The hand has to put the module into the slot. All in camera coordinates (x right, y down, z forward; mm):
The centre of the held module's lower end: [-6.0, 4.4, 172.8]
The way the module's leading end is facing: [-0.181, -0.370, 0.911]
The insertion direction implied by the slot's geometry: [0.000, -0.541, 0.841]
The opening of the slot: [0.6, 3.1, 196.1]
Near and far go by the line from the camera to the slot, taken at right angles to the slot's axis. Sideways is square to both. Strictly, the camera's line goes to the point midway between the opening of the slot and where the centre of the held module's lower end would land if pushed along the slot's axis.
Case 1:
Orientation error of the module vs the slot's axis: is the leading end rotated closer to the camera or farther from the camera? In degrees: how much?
farther, 11 degrees
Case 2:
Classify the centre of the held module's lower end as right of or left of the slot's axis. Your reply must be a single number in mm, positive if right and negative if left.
-6.9
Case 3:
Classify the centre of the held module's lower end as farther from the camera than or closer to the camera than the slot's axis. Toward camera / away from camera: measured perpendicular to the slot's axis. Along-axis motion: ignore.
closer
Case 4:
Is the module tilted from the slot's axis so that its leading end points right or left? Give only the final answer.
left
